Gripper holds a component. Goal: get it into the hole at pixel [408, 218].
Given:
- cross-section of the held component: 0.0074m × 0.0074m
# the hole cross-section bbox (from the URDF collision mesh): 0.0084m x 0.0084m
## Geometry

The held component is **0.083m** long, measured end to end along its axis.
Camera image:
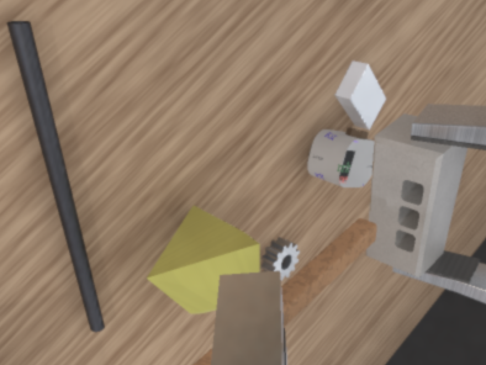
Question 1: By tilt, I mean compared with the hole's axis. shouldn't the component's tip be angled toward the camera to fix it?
yes

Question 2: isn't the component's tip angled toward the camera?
no

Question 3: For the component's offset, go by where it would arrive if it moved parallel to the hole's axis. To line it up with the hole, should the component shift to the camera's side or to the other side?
the other side

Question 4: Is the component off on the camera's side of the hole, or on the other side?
the camera's side

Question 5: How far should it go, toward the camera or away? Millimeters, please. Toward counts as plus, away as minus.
-9 mm

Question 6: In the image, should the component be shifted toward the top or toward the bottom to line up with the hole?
Toward the bottom
